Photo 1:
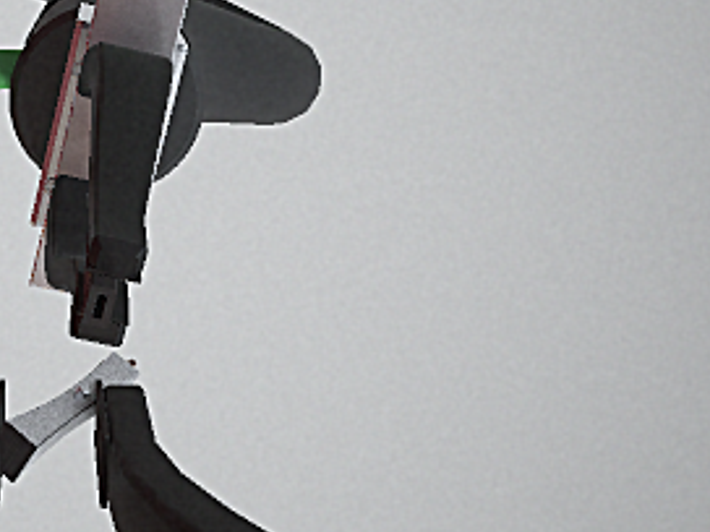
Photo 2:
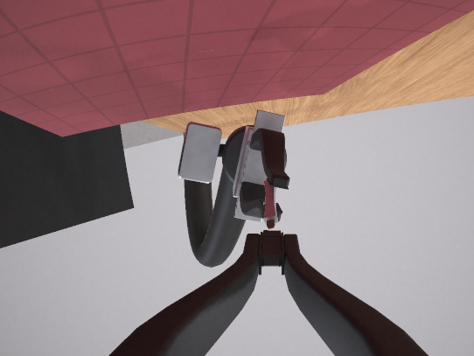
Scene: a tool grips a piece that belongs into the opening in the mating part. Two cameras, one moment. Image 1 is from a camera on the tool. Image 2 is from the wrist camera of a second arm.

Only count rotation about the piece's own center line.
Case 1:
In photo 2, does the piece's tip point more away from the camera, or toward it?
Toward
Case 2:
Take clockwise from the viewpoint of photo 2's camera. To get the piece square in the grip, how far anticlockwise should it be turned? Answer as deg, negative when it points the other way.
-31
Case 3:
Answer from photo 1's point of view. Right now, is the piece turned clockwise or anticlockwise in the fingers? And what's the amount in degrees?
Clockwise, 31°
